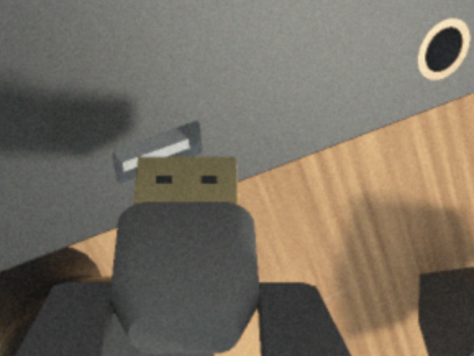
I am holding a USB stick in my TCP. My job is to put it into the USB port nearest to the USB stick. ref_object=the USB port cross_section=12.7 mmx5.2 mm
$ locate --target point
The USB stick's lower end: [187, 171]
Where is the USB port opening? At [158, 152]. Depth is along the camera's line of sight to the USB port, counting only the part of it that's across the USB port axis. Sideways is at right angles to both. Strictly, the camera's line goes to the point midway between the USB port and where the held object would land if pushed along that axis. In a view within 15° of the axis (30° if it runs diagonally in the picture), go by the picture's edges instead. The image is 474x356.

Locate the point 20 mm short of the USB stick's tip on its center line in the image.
[185, 267]
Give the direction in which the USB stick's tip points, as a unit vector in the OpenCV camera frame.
[0.00, -0.62, 0.78]
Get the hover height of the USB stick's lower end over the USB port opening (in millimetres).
9
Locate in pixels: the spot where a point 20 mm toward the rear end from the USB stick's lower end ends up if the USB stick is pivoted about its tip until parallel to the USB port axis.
[270, 252]
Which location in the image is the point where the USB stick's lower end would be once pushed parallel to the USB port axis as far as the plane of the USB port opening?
[155, 141]
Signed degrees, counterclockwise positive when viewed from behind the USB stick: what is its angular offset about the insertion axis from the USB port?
-6
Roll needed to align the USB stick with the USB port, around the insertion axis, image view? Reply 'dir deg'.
ccw 6
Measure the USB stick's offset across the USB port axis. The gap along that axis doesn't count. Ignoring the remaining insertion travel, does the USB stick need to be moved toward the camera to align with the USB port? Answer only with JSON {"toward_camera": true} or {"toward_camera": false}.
{"toward_camera": false}
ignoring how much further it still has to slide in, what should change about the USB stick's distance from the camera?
make it farther
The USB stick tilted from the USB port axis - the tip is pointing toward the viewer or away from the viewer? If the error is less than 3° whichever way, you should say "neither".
Away
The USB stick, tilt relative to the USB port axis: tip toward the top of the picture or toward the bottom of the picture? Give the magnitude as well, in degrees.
22° up
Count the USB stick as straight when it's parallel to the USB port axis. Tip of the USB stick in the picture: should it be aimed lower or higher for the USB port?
lower
